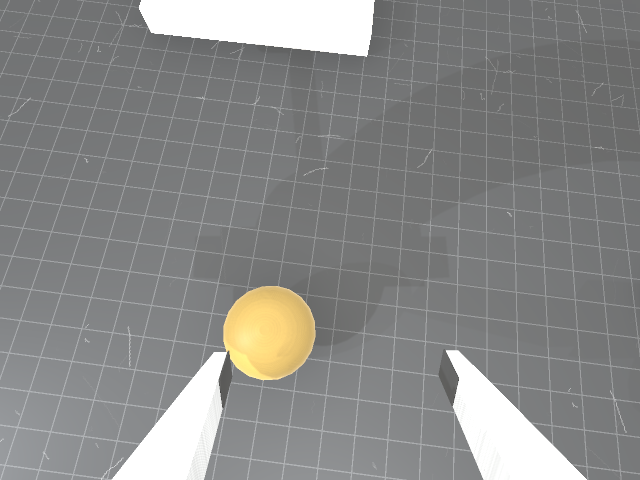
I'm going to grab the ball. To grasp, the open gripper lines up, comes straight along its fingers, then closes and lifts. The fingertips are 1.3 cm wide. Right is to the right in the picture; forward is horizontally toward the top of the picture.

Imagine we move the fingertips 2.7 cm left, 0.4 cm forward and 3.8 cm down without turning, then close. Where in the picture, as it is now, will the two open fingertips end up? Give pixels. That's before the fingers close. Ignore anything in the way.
(192, 350) and (359, 349)

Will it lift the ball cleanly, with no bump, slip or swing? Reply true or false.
true

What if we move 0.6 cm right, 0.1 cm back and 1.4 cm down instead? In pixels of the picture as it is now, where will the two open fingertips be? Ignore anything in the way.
(251, 363) and (443, 362)

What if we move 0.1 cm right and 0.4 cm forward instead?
(233, 353) and (441, 351)
